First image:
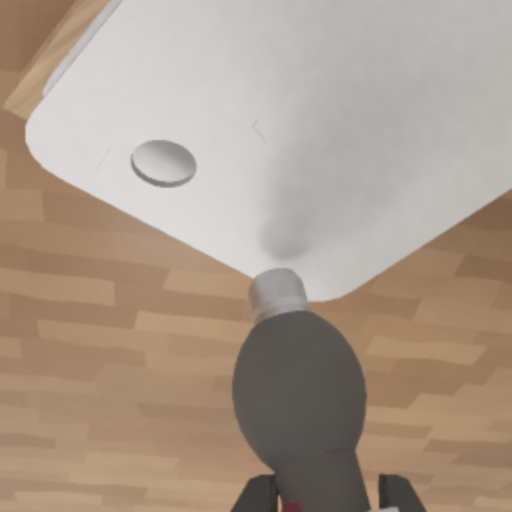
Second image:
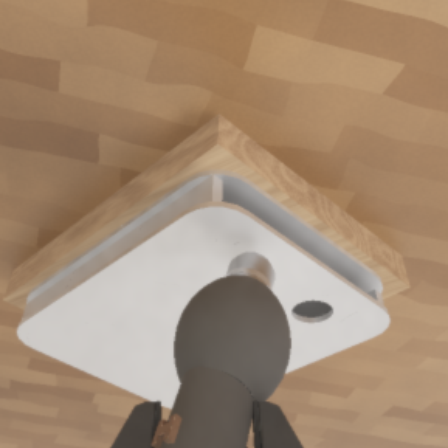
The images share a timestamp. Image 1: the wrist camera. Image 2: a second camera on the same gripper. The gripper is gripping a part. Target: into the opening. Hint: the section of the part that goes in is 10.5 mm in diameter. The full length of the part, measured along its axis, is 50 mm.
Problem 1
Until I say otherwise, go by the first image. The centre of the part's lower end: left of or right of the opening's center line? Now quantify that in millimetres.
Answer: Right, 21.0 mm
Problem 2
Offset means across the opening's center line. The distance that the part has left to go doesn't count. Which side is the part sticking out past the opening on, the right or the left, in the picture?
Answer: right
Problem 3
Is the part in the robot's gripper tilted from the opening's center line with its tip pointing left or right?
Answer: Left
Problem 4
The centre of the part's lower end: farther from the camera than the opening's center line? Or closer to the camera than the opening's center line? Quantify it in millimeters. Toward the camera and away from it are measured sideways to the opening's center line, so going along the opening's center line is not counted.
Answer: Farther, 21.8 mm
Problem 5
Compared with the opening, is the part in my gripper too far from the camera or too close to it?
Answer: It's too far from the camera.
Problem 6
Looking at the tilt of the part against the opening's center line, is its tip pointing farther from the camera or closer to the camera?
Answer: Closer
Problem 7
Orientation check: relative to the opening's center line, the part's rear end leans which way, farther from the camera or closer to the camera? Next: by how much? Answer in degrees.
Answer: Farther, 9°
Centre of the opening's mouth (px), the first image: x=163, y=164
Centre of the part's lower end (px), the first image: x=273, y=279
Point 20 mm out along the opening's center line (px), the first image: x=142, y=260
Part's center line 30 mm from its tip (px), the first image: x=312, y=445
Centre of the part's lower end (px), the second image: x=253, y=266
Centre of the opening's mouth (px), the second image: x=312, y=311
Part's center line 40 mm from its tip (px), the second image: x=207, y=433
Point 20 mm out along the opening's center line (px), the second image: x=320, y=390
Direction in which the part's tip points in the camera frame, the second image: [0.26, -0.47, 0.84]
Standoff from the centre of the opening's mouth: 4.8 mm
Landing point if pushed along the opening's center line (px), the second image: x=253, y=249
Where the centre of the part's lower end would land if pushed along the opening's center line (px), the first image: x=273, y=259
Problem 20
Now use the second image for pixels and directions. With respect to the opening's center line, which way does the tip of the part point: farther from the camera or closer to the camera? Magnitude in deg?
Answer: Farther, 13°
